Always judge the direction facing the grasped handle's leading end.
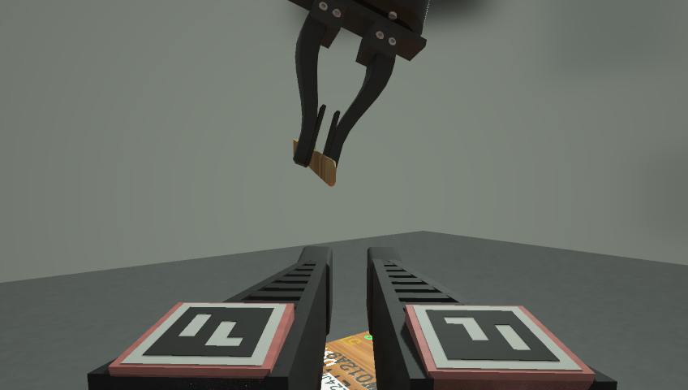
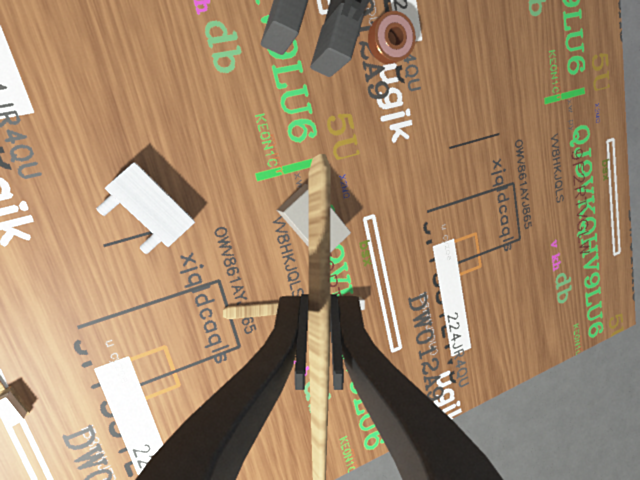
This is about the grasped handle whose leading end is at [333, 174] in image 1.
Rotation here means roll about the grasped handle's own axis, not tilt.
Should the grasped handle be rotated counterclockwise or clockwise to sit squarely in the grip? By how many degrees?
Clockwise, 21°
